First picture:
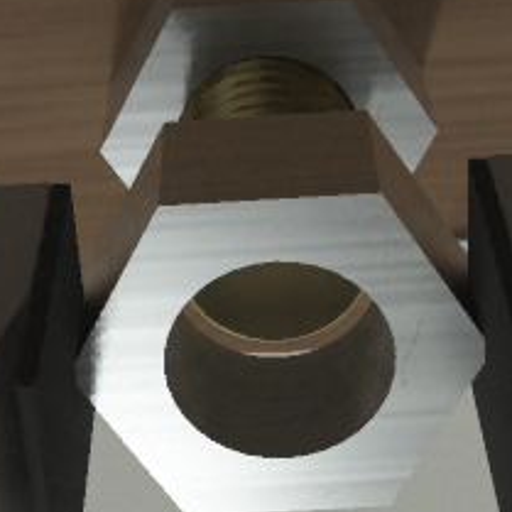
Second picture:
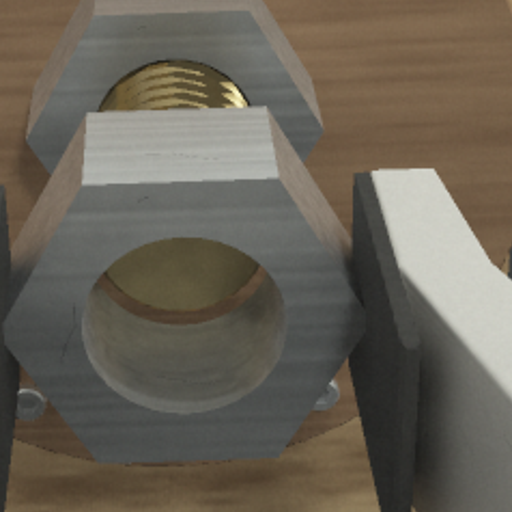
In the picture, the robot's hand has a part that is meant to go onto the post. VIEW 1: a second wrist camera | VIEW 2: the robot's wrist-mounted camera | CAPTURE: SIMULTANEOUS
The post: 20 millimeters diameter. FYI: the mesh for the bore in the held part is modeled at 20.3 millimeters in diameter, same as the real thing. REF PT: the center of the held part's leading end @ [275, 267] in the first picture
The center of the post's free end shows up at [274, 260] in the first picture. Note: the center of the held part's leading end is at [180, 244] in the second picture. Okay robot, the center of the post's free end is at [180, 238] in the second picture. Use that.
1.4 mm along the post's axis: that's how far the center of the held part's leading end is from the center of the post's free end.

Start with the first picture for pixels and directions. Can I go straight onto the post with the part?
Yes. It's lined up and straight, so guide it straight on.
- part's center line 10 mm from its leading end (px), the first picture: [277, 321]
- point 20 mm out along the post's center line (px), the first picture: [280, 373]
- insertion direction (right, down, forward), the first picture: [-0.01, -0.46, 0.89]
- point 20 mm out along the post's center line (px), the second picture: [185, 336]
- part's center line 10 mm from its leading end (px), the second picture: [182, 291]
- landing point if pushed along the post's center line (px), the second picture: [180, 238]
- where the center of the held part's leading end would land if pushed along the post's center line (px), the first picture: [274, 260]
